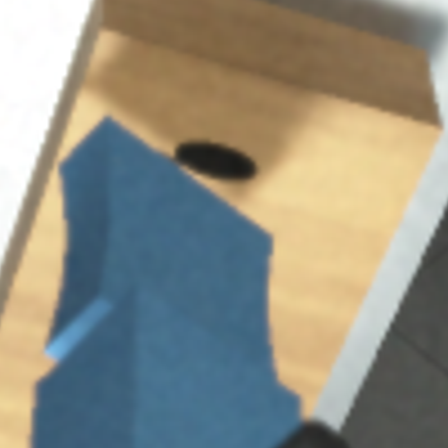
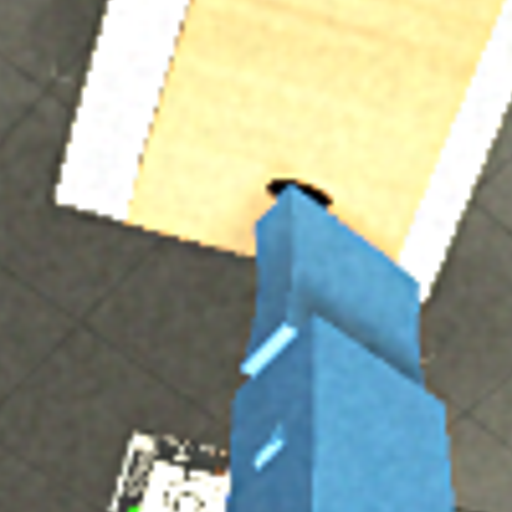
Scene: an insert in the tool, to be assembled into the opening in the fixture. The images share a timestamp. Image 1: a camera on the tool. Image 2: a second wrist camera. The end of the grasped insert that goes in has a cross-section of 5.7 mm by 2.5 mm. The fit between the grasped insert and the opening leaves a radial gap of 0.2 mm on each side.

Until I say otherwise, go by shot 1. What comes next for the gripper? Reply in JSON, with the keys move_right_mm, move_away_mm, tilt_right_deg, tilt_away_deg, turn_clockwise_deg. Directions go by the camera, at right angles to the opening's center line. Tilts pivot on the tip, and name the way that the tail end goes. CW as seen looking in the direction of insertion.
{"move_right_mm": 3.4, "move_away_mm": 1.6, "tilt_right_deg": 0, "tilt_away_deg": 0, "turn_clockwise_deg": -22}
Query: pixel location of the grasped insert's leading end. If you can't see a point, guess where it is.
(167, 161)
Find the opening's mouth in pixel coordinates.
(216, 161)
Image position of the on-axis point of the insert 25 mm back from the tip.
(168, 377)
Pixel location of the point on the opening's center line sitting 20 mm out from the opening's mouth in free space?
(223, 325)
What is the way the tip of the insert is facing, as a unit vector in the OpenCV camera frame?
[-0.02, -0.58, 0.82]
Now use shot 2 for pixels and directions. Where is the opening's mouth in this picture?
(299, 195)
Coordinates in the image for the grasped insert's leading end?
(338, 222)
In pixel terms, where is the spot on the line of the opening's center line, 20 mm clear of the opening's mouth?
(295, 319)
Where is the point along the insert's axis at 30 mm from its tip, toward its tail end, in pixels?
(339, 429)
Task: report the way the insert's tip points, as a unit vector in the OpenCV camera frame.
[-0.02, -0.58, 0.82]
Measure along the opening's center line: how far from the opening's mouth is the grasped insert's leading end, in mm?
2.4 mm
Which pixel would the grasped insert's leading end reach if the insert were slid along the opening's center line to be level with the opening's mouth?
(338, 209)
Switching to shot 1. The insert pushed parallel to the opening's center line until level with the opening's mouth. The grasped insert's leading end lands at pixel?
(167, 143)
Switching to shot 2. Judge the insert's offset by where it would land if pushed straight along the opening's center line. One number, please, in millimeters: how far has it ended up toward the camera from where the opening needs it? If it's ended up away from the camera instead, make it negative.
-1.4 mm
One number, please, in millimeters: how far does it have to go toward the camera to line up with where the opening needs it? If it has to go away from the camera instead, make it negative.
+1.4 mm
